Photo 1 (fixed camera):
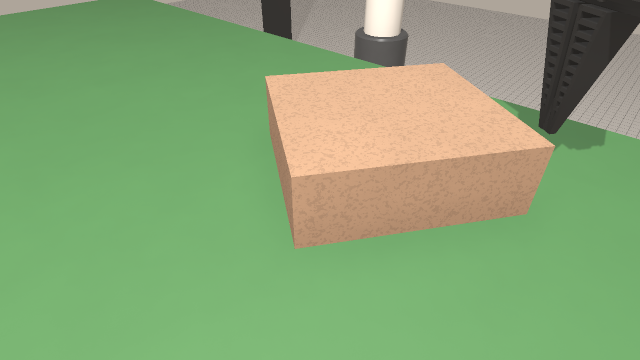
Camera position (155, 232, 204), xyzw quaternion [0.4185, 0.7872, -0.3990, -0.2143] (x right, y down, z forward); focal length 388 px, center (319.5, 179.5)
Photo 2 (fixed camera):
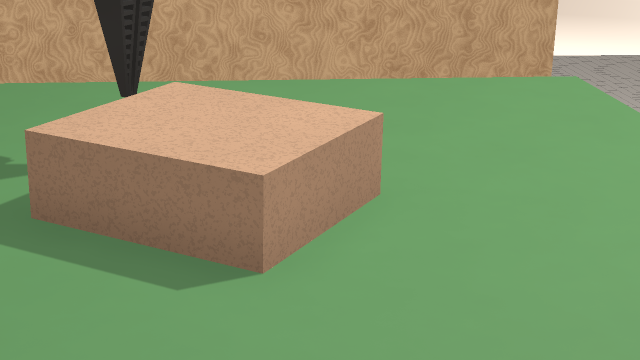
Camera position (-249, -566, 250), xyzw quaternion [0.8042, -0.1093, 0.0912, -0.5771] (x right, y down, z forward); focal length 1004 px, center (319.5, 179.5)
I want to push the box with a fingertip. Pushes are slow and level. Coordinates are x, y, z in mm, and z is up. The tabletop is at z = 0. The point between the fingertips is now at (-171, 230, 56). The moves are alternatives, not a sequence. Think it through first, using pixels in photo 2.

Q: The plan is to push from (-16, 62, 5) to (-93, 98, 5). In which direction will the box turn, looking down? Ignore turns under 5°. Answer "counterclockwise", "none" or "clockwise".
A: Center of mass: (212, 163)
Path: (378, 209) to (261, 201)
Looking along the push, its line passes 1 mm right of the center of mass.
That leaves almost no lever to turn it.
Answer: none

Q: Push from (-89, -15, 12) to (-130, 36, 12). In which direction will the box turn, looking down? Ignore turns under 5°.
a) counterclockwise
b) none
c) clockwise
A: Center of mass: (212, 163)
Path: (309, 250) to (227, 226)
Looking along the push, its line passes 51 mm left of the center of mass.
Pushing on the left turns it clockwise.
Answer: c
